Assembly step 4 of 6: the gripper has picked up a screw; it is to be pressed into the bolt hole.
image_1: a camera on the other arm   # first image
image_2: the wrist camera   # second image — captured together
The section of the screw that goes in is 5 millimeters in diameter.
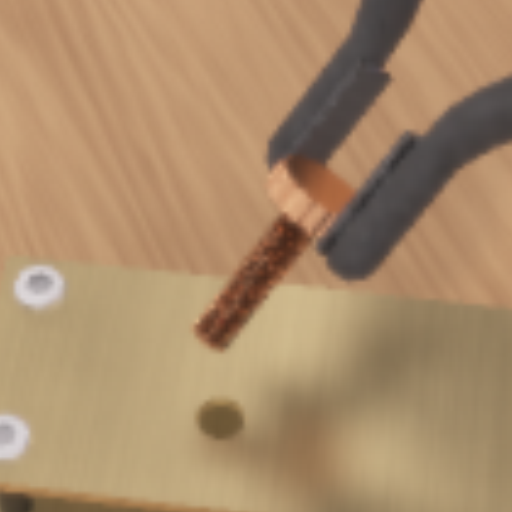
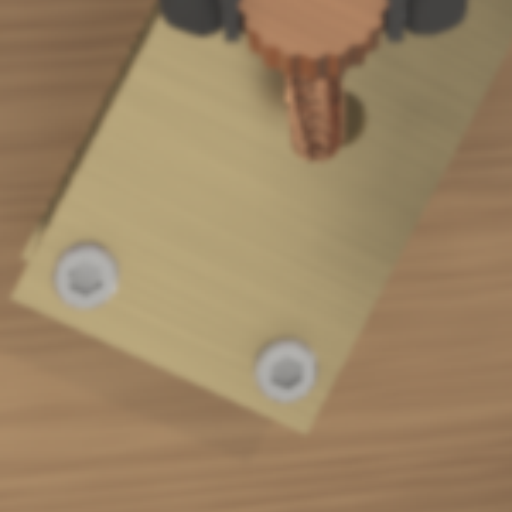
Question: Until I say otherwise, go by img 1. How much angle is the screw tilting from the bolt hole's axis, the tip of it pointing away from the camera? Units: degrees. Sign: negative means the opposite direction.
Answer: -23
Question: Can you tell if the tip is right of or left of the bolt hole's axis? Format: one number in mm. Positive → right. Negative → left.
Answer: -1.1
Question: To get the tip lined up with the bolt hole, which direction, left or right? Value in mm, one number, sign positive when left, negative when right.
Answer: -1.1
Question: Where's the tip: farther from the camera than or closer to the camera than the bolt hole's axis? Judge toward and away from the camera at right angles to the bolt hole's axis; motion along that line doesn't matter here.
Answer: Farther
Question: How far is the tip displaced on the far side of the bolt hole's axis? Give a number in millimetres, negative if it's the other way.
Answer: +3.9
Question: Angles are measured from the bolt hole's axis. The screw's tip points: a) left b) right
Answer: a
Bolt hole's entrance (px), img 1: [220, 418]
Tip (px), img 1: [209, 338]
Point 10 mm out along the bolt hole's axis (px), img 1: [219, 372]
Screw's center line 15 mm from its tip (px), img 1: [281, 245]
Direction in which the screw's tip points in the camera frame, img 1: [-0.54, 0.73, 0.42]
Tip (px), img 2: [316, 140]
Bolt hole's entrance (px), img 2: [338, 119]
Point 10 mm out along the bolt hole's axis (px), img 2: [355, 138]
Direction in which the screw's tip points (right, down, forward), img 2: [0.01, 0.59, 0.81]
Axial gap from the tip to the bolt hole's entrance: 11.5 mm
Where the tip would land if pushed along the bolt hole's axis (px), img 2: [299, 118]
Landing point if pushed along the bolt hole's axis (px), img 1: [210, 391]
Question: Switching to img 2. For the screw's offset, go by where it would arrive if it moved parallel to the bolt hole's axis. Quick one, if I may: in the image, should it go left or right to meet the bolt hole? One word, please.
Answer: right
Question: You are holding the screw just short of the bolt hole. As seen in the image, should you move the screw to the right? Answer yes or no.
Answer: Yes
